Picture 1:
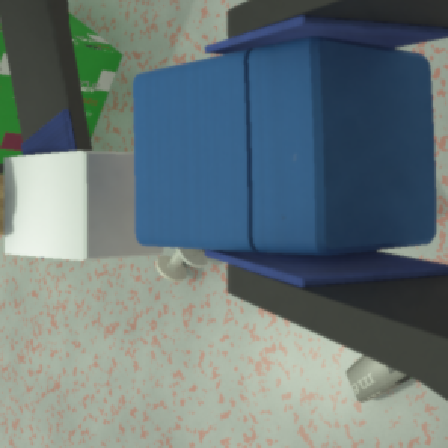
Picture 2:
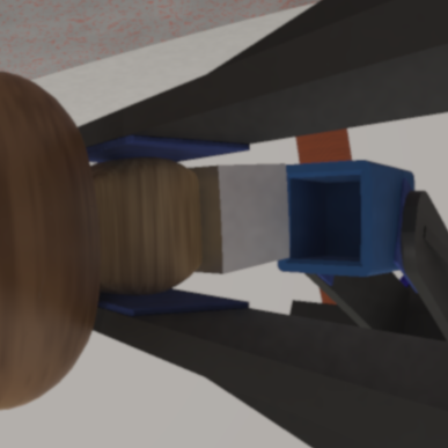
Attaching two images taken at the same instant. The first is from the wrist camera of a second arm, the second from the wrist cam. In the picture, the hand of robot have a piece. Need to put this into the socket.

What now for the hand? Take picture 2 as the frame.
Tilt the piece's back end 5 degrees up in the image, pivoting on its tip. Move the piece 1 mm down in the image and 6 mm closer to the camera. Then push it straight in.
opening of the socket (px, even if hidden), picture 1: [200, 160]
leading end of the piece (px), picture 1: [126, 205]
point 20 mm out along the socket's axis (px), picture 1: [116, 166]
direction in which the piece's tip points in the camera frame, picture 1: [0.56, -0.05, -0.83]
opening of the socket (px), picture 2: [323, 218]
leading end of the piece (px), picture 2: [252, 210]
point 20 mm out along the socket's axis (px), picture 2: [277, 216]
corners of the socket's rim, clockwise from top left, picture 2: [288, 177], [358, 174], [358, 261], [288, 258]
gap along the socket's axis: 19 mm
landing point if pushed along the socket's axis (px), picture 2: [298, 212]
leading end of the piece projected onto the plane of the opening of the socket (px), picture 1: [207, 204]

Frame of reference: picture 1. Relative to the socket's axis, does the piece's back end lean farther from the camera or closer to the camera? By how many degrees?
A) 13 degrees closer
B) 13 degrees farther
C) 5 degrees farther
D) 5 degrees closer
D
